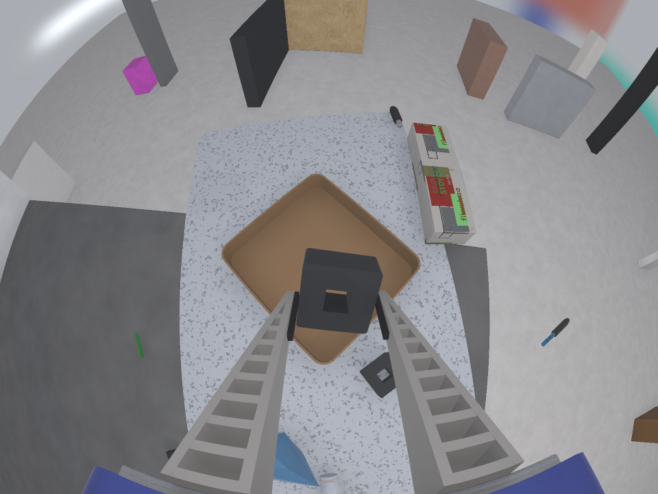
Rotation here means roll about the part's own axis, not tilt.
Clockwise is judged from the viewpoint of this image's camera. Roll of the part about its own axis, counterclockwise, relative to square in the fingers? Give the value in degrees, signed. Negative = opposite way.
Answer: -9
